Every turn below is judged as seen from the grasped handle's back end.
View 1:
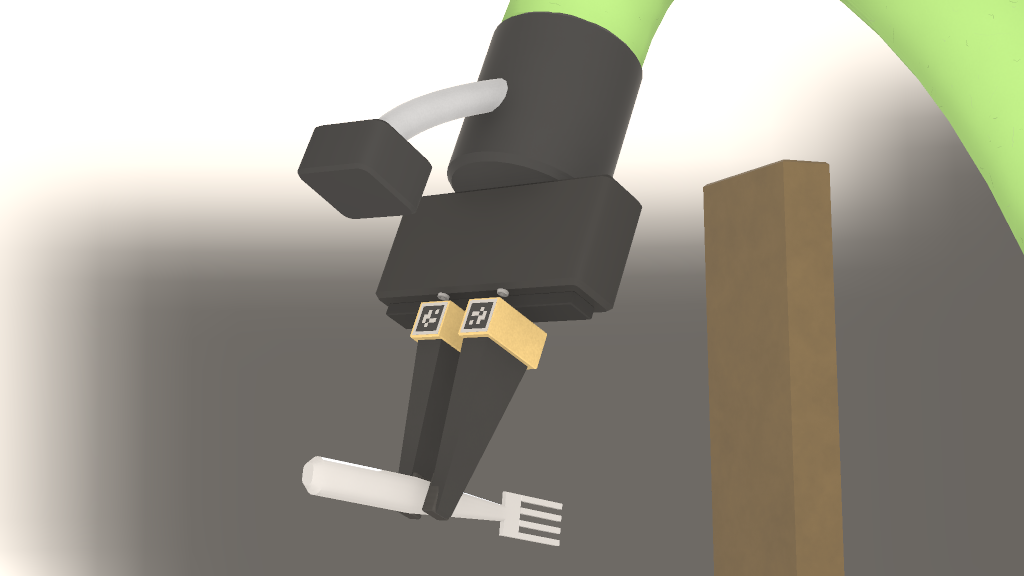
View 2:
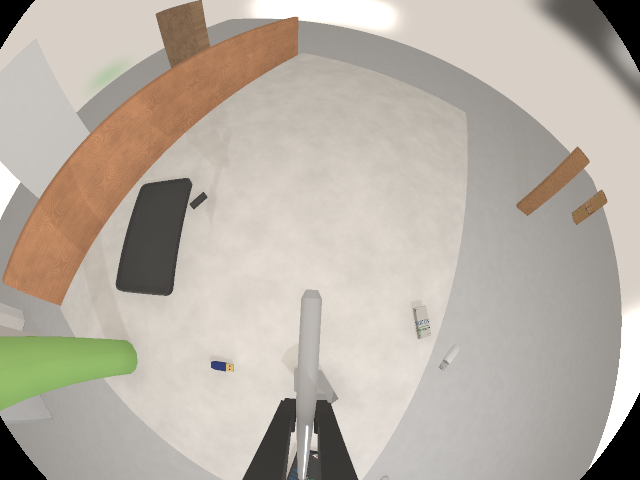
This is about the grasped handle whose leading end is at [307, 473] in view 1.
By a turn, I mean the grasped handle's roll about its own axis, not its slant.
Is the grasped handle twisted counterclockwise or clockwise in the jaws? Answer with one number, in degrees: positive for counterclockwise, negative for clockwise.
-2
